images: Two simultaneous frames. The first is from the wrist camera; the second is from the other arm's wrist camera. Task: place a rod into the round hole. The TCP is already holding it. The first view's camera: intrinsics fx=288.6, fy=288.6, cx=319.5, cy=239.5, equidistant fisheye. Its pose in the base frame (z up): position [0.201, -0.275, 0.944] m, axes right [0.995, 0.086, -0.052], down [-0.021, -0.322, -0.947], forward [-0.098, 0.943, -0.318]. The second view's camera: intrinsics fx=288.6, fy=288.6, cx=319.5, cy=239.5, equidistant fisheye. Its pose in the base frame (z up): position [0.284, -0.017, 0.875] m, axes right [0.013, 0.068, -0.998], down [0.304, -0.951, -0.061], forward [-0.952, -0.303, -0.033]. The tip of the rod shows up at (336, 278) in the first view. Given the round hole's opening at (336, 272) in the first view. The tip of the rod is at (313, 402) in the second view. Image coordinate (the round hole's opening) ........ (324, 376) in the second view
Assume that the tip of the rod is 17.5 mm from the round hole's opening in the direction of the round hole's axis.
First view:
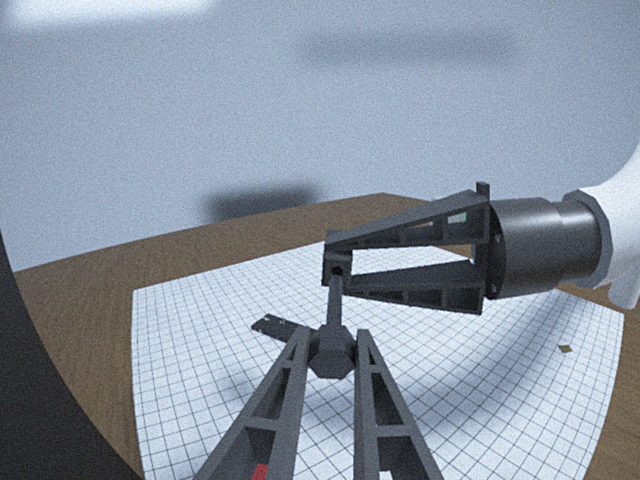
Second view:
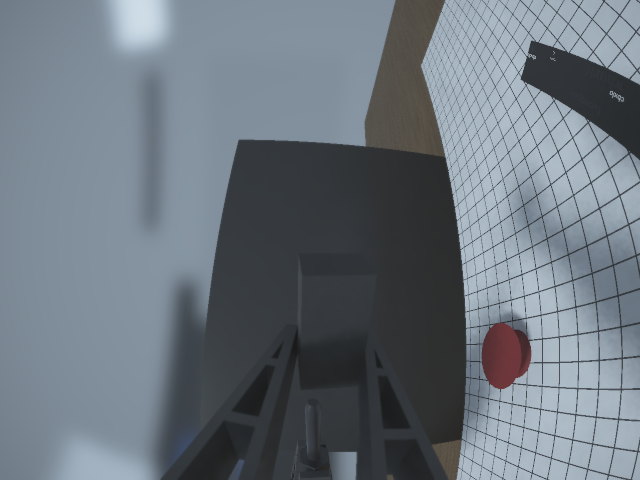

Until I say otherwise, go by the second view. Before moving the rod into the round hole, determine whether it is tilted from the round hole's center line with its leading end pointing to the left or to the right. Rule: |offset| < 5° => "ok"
ok

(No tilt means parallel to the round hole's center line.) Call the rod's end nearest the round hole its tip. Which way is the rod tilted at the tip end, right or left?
Left
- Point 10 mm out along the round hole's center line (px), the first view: (336, 279)
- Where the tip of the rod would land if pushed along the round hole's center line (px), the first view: (337, 265)

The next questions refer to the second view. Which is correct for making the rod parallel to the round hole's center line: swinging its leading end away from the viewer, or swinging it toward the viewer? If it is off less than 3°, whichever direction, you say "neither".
neither
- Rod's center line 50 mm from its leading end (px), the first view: (333, 336)
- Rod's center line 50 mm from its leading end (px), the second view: (313, 454)
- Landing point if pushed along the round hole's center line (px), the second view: (314, 376)
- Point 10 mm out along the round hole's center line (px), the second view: (323, 391)

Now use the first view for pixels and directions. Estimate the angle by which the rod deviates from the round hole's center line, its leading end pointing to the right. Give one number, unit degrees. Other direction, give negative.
-1
